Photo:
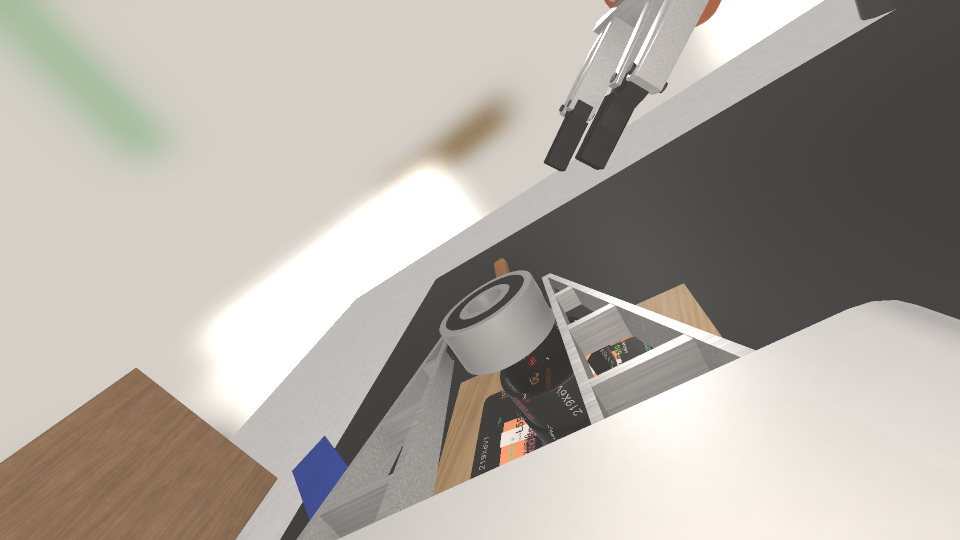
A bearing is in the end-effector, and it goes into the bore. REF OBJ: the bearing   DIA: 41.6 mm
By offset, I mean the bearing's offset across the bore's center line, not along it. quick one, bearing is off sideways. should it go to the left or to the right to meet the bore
to the right
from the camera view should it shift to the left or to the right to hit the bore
to the right
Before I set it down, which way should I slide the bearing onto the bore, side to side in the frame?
Right
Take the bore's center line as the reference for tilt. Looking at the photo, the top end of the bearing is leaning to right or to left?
right
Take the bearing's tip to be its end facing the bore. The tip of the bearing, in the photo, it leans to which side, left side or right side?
left
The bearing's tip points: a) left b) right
a
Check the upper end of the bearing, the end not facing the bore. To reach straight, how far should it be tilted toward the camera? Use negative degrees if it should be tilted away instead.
4°
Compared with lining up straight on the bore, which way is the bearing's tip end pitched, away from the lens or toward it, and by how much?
Toward the lens, 4°
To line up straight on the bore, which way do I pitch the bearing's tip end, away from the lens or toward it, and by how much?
Away from the lens, 4°
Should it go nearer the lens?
No
